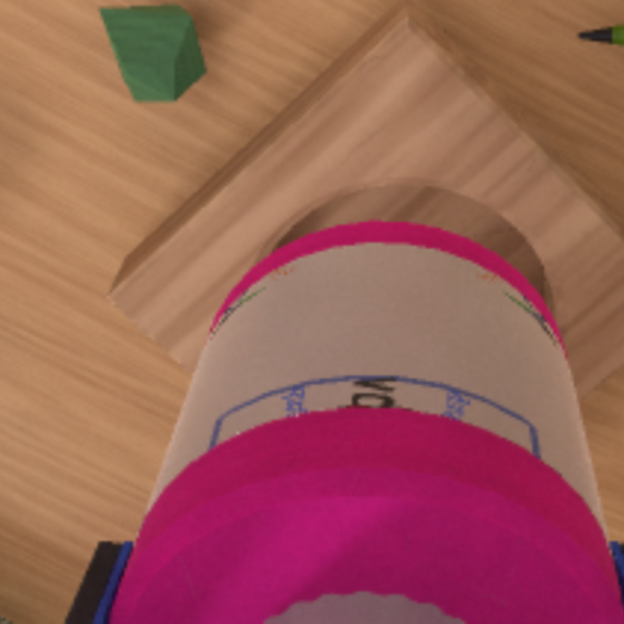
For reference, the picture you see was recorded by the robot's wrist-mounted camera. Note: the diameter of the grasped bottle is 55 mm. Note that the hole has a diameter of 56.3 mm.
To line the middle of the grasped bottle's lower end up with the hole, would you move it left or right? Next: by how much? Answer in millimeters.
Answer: right, 3 mm
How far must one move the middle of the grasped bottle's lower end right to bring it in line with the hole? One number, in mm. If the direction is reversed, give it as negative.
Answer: 3
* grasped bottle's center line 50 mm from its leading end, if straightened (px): (385, 582)
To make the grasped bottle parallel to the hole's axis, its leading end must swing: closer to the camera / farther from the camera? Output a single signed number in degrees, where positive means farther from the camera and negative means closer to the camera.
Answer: 0.0
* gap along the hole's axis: 40 mm
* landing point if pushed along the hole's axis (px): (384, 276)
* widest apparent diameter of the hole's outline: 306 px
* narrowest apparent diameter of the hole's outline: 269 px
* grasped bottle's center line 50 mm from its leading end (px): (373, 582)
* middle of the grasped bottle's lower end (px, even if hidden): (384, 382)
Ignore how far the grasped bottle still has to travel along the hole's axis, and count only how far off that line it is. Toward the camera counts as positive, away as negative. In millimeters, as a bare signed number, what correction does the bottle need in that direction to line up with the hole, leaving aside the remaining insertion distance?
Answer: -11
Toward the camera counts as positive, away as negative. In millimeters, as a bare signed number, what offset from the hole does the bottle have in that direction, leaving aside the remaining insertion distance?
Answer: 11
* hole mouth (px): (402, 330)
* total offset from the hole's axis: 11 mm
